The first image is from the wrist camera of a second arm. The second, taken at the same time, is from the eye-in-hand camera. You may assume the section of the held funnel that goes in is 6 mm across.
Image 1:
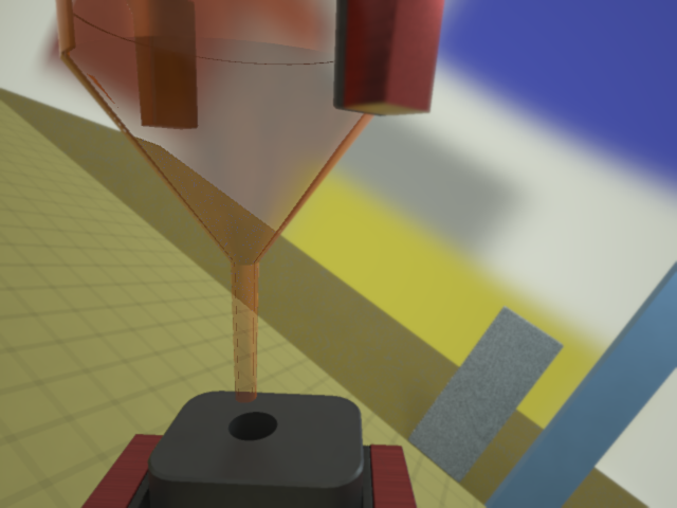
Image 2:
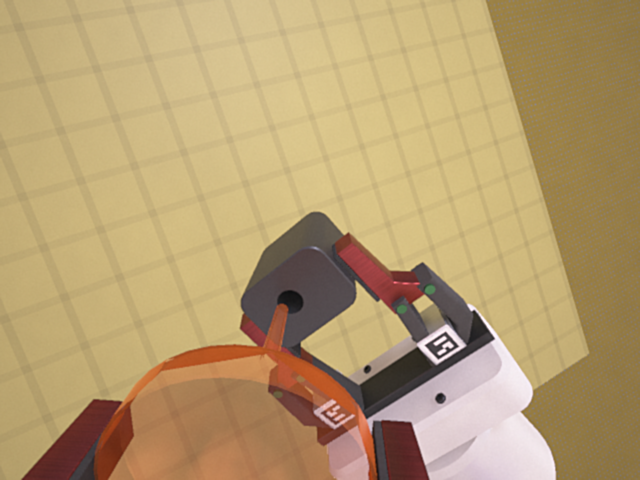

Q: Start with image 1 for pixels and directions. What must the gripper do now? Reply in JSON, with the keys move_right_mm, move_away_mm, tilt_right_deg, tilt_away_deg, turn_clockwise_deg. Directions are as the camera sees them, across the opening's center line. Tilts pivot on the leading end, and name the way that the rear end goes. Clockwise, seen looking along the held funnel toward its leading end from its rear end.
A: {"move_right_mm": 1.6, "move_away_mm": -2.2, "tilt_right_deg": 0, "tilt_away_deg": 0, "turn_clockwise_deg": 0}
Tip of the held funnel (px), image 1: [245, 397]
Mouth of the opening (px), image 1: [253, 425]
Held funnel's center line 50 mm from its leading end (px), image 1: [244, 181]
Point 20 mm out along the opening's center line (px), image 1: [252, 345]
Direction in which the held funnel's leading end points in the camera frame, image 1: [-0.03, 0.98, 0.19]
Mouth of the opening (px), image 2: [290, 302]
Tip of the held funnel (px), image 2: [282, 309]
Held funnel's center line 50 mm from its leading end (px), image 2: [259, 395]
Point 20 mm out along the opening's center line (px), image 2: [284, 328]
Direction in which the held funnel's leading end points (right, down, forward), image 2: [0.04, -0.33, 0.94]
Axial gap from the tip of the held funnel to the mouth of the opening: 0.61 cm
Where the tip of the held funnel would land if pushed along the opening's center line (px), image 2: [283, 302]
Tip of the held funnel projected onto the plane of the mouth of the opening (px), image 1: [246, 420]
